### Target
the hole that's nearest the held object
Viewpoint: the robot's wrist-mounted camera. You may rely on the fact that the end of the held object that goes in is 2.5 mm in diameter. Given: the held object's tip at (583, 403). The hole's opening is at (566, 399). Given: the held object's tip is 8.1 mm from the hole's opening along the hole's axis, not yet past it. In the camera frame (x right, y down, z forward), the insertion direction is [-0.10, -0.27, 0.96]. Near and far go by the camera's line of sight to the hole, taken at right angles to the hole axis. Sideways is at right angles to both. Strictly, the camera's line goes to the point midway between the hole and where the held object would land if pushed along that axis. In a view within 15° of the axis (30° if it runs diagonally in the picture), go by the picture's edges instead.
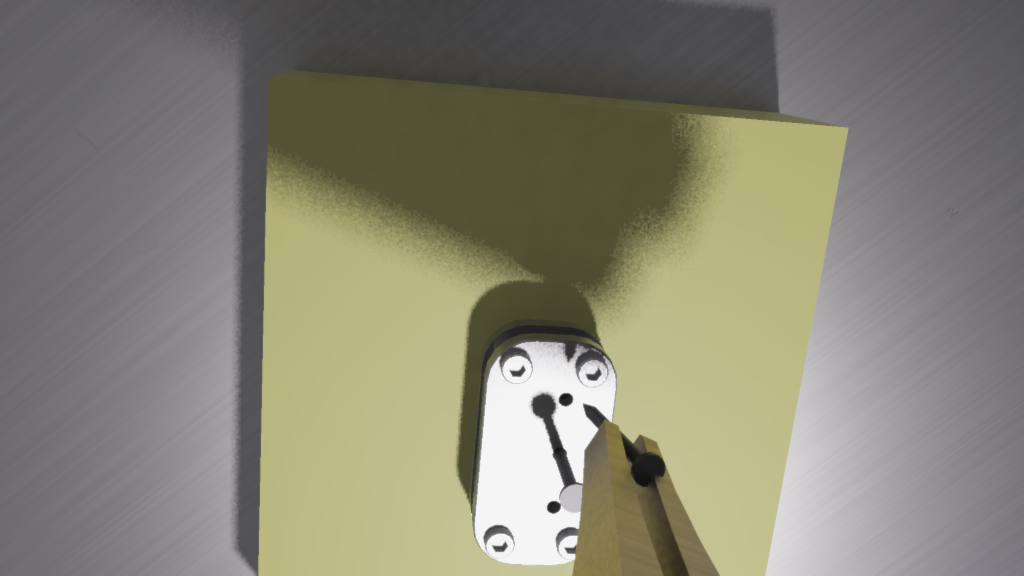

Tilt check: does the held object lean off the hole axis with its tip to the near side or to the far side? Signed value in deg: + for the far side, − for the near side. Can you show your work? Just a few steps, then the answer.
Tip at (583, 403)
20 mm back along its center line: (631, 452)
If it were straight, that would be at (605, 452)
The difference has a component of 11.8 px to the far side
At about 5.56 px/mm, that's 11.8 / 5.56 = 2.1 mm
Its rear end leans asin(2.1 / 20) = 6° that way, so its tip points to the near side
So: -6

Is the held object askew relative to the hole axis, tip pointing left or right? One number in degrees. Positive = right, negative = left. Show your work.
Tip at (583, 403)
20 mm back along its center line: (631, 452)
If it were straight, that would be at (605, 452)
The difference has a component of 23.7 px right
At about 6.21 px/mm, that's 23.7 / 6.21 = 3.8 mm
Its rear end leans asin(3.8 / 20) = 11° that way, so its tip points left
So: -11

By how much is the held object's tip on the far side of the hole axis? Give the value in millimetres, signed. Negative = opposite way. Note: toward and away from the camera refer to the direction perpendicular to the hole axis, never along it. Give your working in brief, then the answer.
Tip at (583, 403), hole at (566, 399)
Gap along the axis ≈ 8.1 mm
Pushed straight in, it lands at (575, 387)
Its miss has a component of 7.4 px to the near side
Scale that way ≈ 4.83 px/mm
Offset = 7.4 / 4.83 = 1.5 mm
So: -1.5
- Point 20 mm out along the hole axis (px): (585, 445)
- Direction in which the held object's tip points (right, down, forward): [-0.32, -0.28, 0.91]
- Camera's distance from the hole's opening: 17.4 cm
